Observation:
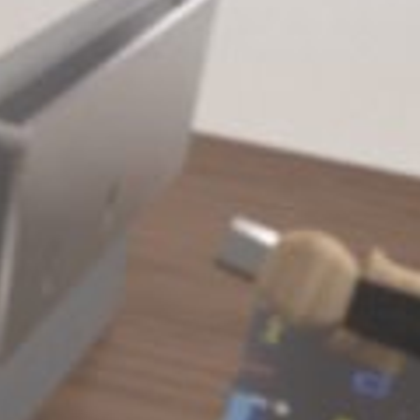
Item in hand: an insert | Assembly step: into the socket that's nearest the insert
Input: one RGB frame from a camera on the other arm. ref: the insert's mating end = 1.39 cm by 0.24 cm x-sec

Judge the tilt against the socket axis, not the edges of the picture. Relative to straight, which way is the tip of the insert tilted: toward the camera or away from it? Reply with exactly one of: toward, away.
toward

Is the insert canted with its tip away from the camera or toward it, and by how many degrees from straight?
Tip toward the camera, 7°

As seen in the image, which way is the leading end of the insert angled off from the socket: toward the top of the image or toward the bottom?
top
